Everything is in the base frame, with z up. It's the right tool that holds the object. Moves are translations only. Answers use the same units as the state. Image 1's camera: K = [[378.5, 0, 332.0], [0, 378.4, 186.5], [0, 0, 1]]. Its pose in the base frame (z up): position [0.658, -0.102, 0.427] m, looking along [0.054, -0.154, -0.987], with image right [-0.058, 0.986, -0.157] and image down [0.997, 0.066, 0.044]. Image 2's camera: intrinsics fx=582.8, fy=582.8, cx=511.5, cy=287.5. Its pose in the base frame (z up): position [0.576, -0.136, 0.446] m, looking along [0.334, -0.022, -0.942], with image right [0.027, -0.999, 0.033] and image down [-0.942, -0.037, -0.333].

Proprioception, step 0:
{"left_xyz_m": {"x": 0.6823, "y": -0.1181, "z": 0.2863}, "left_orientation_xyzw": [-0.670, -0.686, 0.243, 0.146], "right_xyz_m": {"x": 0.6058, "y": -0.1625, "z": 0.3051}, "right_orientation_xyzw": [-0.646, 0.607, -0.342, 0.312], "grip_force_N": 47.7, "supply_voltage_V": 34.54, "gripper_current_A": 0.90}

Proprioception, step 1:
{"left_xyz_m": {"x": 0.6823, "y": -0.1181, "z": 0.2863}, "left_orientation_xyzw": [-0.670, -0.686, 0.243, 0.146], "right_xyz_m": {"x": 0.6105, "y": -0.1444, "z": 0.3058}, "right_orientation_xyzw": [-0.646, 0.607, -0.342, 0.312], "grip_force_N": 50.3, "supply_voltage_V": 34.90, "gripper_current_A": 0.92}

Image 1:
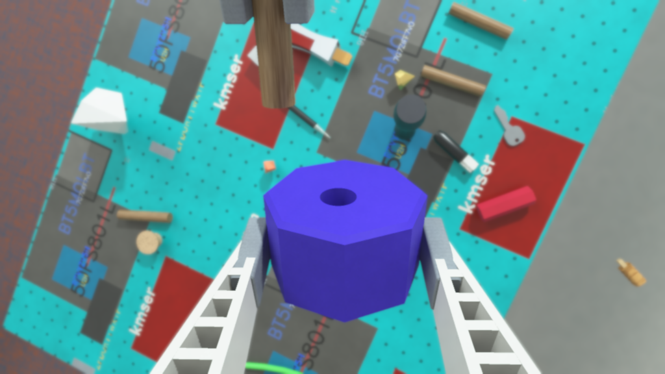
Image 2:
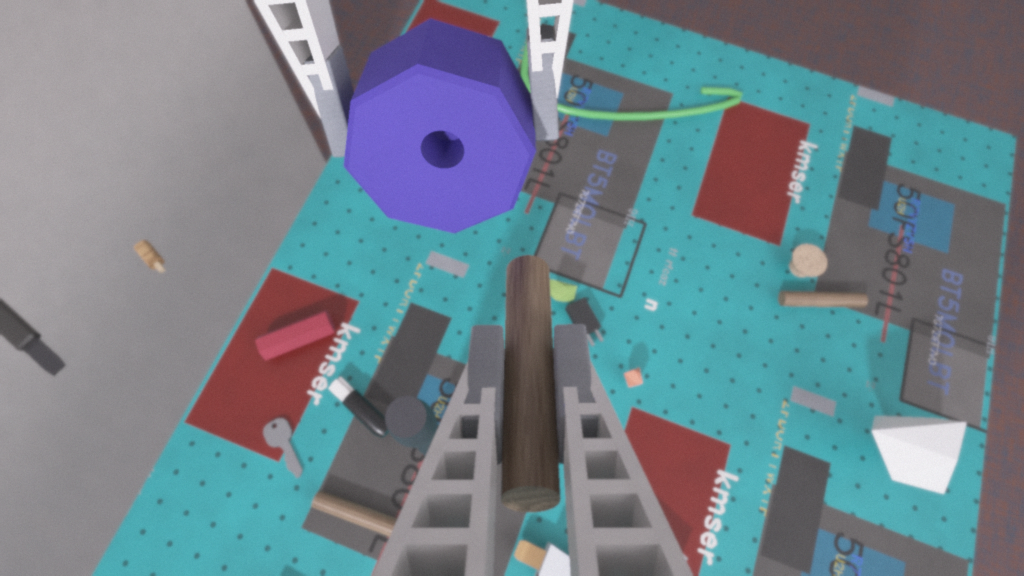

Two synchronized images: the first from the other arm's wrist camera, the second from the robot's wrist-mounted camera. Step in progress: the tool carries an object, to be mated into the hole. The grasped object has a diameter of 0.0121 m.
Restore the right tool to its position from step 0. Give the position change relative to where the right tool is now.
{"x": -0.0047, "y": -0.0181, "z": -0.0007}

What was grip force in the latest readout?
50.3 N

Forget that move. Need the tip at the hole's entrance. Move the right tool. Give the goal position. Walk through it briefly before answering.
Now at {"x": 0.6105, "y": -0.1444, "z": 0.3058}
Move by {"x": 0.0317, "y": 0.0254, "z": 0.0104}
x: 0.6105 + 0.0317 = 0.6422
y: -0.1444 + 0.0254 = -0.1190
z: 0.3058 + 0.0104 = 0.3162
Answer: {"x": 0.6422, "y": -0.1190, "z": 0.3162}
